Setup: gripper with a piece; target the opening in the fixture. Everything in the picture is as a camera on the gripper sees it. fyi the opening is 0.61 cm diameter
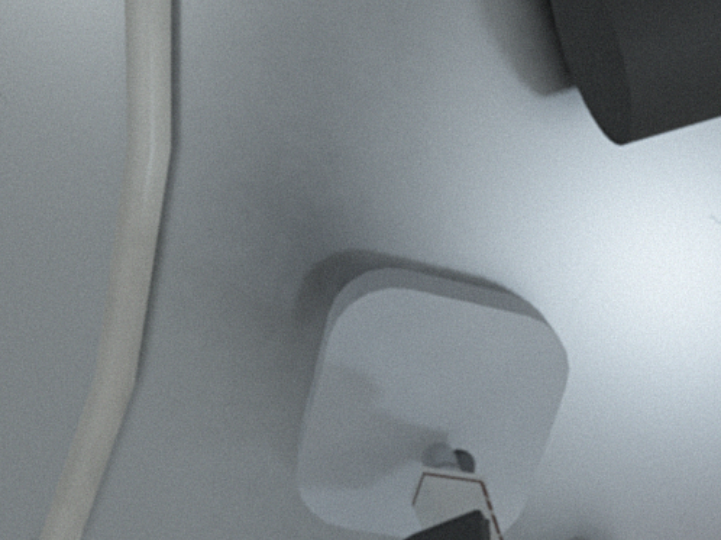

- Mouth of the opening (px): (456, 466)
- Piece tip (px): (438, 456)
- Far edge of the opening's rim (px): (460, 482)
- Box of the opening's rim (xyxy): [437, 449, 475, 483]
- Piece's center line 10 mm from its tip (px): (450, 495)
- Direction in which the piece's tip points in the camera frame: [-0.21, -0.45, 0.87]
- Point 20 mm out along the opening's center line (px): (477, 538)
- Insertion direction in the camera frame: [-0.16, -0.35, 0.92]
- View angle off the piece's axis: 36°
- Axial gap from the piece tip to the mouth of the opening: 1.5 mm
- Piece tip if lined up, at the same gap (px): (457, 471)
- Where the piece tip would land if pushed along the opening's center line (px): (436, 451)
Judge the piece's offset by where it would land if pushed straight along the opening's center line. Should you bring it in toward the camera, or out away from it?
Out away from it
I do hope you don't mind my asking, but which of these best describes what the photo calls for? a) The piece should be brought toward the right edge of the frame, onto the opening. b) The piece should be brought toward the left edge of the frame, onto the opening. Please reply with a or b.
a
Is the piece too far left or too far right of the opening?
left
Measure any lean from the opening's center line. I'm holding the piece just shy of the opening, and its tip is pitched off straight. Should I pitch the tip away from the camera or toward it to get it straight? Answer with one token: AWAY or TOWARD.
AWAY
